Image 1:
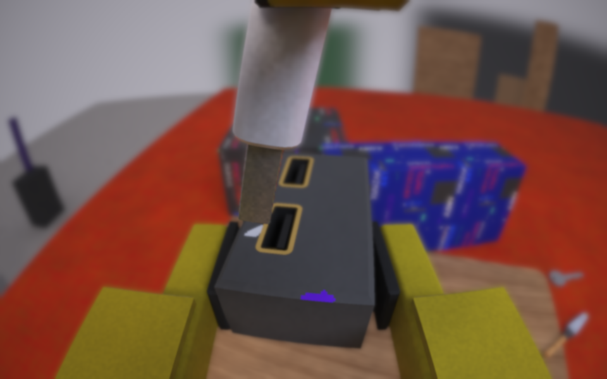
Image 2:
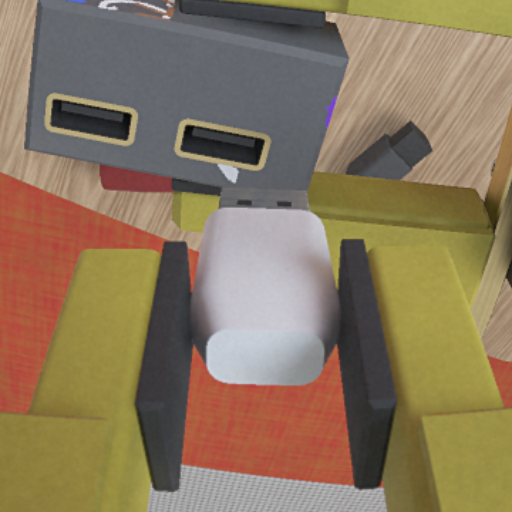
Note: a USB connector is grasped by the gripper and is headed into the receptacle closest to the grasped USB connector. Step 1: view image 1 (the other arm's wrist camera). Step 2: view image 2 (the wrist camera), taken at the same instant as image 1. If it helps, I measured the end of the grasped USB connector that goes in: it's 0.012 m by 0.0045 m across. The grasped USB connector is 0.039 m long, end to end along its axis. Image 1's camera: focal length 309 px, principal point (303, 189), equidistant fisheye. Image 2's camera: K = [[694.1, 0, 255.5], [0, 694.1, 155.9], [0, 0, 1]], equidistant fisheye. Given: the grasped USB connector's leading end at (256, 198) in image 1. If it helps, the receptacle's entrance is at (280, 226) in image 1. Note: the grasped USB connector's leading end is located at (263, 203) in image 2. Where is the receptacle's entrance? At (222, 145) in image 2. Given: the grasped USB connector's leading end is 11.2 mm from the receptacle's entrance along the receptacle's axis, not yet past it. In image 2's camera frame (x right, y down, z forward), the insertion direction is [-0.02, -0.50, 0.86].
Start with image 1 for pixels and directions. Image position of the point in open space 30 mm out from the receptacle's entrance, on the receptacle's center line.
(270, 65)
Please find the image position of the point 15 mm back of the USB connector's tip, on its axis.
(271, 104)
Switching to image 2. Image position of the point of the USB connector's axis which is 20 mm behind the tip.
(264, 267)
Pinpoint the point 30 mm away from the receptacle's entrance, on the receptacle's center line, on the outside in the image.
(217, 271)
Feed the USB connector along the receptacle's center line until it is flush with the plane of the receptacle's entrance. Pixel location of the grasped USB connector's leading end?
(261, 162)
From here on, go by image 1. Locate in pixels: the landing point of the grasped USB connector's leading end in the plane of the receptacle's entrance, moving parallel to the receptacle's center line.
(263, 249)
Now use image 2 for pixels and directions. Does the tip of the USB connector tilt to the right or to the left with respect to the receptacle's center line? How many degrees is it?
1.6° right
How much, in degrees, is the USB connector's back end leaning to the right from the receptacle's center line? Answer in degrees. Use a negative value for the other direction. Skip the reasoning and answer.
-1.6
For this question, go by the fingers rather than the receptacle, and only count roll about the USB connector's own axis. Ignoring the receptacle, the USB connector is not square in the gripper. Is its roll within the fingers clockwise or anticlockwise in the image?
Clockwise
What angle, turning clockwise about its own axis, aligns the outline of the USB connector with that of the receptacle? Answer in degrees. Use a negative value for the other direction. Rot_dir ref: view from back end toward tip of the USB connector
10.9
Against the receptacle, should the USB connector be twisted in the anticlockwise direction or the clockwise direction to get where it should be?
clockwise
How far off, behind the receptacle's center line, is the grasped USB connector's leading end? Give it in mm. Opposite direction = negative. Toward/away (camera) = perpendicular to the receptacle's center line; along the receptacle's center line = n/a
3.2
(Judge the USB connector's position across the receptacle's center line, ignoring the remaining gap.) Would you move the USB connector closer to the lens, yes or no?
Yes
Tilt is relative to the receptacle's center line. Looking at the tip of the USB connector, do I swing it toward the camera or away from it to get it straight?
Toward
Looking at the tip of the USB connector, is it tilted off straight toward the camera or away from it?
Away
